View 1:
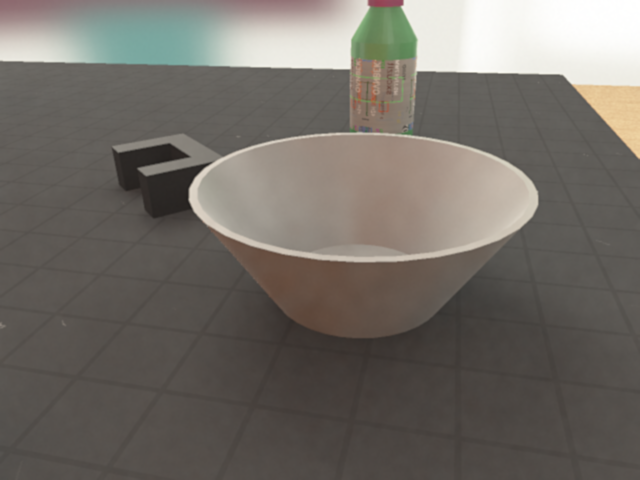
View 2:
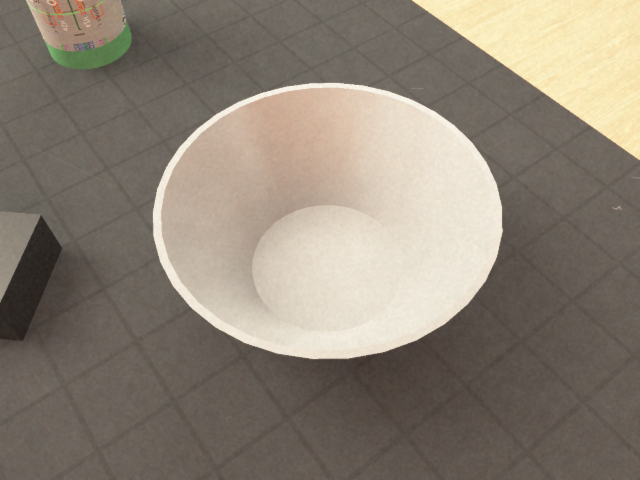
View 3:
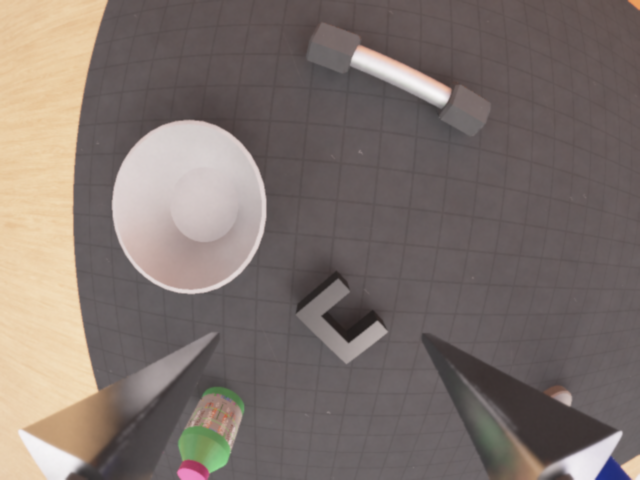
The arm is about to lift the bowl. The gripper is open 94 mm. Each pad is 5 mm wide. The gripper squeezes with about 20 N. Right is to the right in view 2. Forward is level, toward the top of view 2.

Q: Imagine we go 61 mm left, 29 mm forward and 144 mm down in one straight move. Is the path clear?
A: Yes
